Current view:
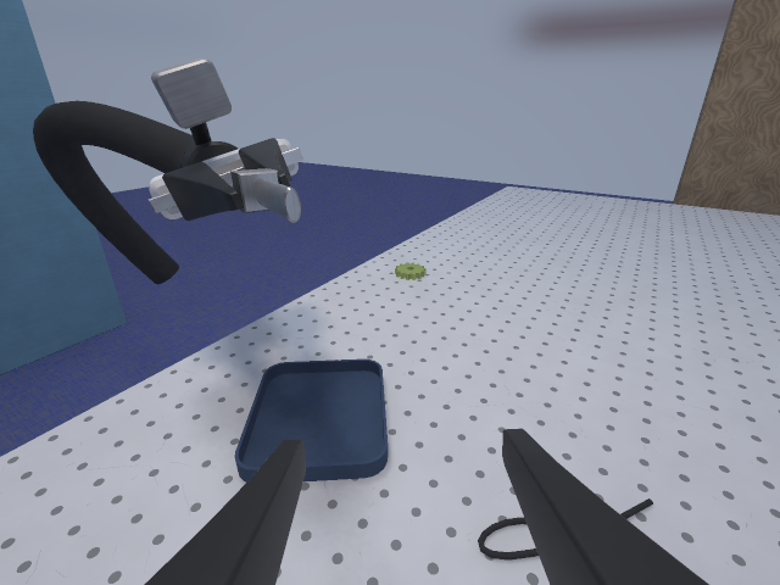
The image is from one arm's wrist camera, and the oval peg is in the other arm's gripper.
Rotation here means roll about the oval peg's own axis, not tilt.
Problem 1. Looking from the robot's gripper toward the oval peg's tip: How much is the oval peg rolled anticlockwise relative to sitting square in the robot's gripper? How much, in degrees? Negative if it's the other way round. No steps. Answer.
+14.8

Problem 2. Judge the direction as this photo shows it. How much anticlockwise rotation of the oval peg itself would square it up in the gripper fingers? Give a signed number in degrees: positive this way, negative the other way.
+14.8

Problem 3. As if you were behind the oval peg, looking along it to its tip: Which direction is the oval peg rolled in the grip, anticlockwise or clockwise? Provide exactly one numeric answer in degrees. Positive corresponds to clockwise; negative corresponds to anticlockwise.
-14.8
